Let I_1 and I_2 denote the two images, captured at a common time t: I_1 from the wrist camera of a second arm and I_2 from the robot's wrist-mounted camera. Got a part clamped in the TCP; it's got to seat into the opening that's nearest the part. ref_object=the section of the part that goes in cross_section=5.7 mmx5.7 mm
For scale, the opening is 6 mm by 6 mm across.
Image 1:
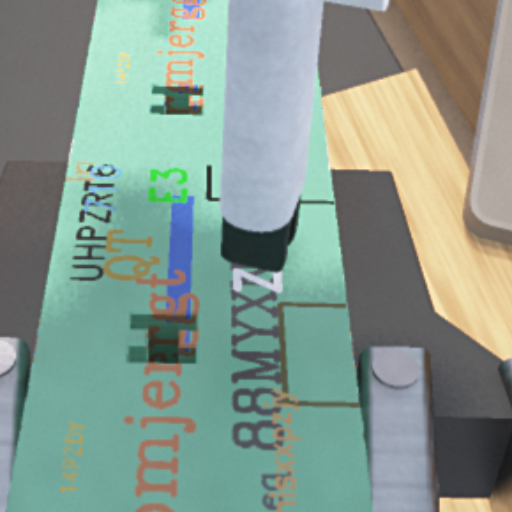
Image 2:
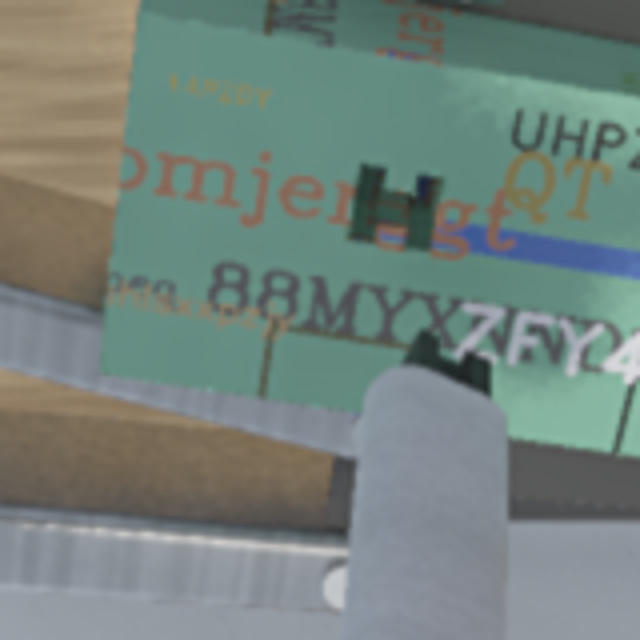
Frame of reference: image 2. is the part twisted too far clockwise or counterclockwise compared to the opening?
clockwise
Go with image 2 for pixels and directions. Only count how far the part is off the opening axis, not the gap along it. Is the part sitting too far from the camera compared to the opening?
Yes
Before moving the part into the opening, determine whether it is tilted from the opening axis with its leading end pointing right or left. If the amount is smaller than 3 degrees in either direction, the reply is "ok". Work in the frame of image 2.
ok
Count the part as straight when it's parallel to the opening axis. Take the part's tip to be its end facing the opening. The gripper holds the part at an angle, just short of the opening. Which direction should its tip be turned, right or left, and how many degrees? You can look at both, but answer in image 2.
Left, 2 degrees
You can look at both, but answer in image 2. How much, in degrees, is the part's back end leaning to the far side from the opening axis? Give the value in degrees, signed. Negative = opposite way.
0
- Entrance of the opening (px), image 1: (163, 336)
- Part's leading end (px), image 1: (259, 250)
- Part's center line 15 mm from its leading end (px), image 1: (268, 117)
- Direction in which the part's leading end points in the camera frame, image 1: [-0.03, 0.78, 0.63]
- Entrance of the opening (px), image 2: (395, 210)
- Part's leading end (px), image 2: (439, 367)
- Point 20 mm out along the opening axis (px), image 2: (392, 348)
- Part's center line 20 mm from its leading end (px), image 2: (431, 518)
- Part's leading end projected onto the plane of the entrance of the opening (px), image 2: (439, 323)
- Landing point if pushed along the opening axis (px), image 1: (255, 302)
